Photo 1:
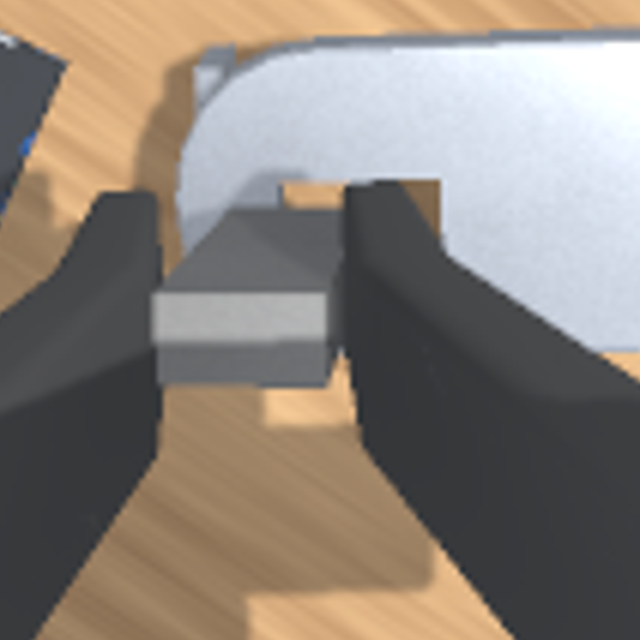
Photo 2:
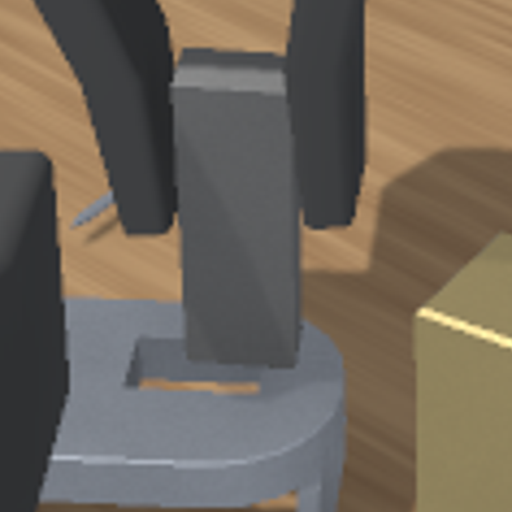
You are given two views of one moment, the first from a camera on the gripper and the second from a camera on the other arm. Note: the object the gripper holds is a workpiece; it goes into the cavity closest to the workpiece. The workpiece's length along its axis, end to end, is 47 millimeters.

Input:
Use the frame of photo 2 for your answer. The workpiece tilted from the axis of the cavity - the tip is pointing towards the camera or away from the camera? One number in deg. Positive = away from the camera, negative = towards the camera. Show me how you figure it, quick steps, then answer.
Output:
If it were straight, the workpiece would be seen about 54° from end-on
It's seen about 47° from end-on
Its back end leans 54 - 47 = 7° towards the camera, so its tip points away from the camera
Answer: 7
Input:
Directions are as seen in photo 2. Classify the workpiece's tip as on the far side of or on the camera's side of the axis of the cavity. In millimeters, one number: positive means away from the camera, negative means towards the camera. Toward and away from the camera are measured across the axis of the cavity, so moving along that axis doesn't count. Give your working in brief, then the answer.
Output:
Photo 2: tip at (244,345), cavity at (196,364)
Photo 1: tip at (297,243), cavity at (360,231)
Let g be the gap along the axis, d the offset away from photo 2's camera, and s the offset to the right in photo 2
s ≈ 6.8 mm
In photo 2 it looks 2.1 mm out along the axis: 0.8 g + 0.6 d - 0.01 s = 2.1
In photo 1 it looks 2.0 mm out along the axis: 0.28 g + 0.92 d + 0.29 s = 2.0
Solving: g = 3.5 mm, d = -1.0 mm
Answer: -1.0
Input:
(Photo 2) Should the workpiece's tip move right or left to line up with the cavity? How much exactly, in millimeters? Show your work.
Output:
Tip at (244,345), cavity at (196,364)
Gap along the axis ≈ 3.4 mm
Pushed straight in, it lands at (245,365)
Its miss has a component of 49.4 px right
Scale that way ≈ 7.23 px/mm
Offset = 49.4 / 7.23 = 6.8 mm
Answer: Left, 6.8 mm
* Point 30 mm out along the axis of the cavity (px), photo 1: (352,317)
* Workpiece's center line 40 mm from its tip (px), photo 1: (250,322)
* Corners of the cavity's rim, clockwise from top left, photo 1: (276,183), (441,180), (442,278), (280,281)
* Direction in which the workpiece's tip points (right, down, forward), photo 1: [0.13, -0.17, 0.98]
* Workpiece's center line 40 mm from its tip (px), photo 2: (237,115)
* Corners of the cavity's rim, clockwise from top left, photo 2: (137,336), (268,342), (256,393), (122,387)
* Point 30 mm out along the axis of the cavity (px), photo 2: (183,182)
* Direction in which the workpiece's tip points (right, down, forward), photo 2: [-0.01, 0.77, 0.64]
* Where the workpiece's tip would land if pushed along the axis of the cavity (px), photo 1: (299,234)
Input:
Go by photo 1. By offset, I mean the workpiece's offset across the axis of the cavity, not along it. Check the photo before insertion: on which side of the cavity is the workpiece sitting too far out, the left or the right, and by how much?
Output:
The left, 6.8 mm
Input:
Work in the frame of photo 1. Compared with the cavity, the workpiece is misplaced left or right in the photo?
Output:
Left
